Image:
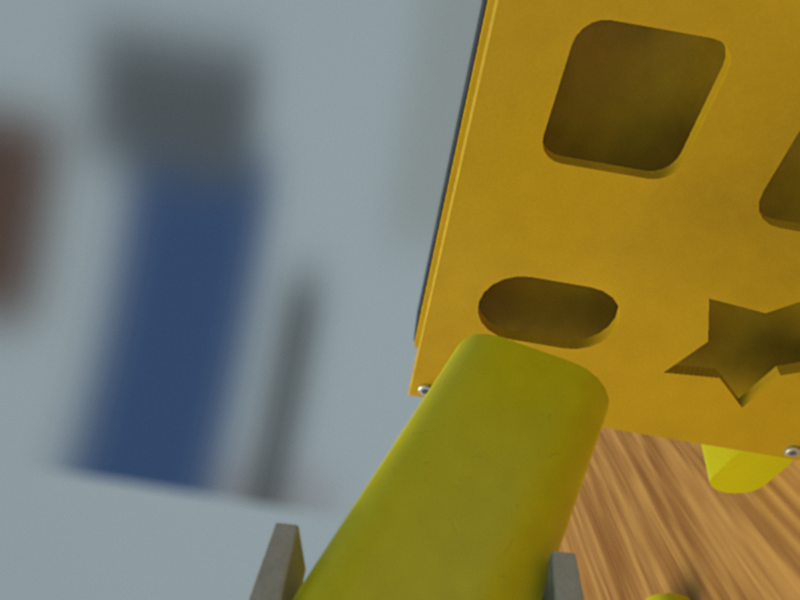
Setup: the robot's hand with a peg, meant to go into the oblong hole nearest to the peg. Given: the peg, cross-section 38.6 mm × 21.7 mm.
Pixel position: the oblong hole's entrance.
(548, 314)
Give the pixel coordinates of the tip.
(528, 381)
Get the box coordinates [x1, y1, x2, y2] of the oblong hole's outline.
[478, 276, 619, 349]
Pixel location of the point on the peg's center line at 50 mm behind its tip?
(443, 552)
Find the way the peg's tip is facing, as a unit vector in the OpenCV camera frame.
[0.45, -0.56, 0.69]
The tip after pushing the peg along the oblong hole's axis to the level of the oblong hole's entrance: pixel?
(521, 272)
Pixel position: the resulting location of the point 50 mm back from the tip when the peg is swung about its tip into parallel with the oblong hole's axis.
(540, 584)
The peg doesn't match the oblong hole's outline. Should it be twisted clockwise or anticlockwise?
clockwise
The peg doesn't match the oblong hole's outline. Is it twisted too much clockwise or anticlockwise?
anticlockwise
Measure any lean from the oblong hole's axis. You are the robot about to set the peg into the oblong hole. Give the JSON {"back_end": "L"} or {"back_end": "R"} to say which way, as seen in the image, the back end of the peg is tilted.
{"back_end": "L"}
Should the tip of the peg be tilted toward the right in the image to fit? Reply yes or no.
no
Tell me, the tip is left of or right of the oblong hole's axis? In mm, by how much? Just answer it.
left, 7 mm
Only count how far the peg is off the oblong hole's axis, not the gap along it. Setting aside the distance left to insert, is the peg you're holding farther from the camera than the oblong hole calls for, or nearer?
Nearer
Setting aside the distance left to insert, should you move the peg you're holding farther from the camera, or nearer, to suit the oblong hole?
Farther
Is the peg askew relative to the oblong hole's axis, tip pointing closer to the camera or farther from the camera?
farther
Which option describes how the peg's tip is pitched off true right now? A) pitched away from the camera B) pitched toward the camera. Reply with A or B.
A
